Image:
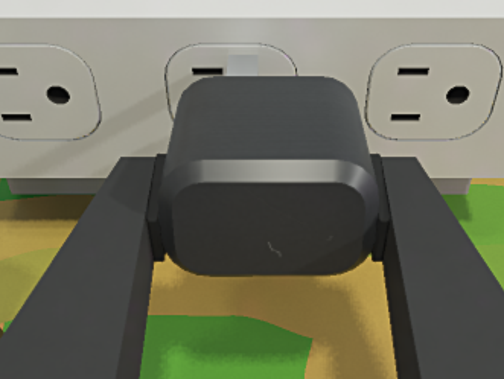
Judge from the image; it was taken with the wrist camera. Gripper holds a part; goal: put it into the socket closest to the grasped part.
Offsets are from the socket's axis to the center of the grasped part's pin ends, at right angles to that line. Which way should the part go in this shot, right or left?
It should go left.

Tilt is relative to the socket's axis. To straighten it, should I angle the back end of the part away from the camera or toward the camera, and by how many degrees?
Away from the camera, 11.3 degrees

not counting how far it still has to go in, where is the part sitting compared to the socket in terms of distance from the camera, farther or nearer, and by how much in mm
nearer, 5.0 mm

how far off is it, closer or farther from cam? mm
closer, 5.0 mm
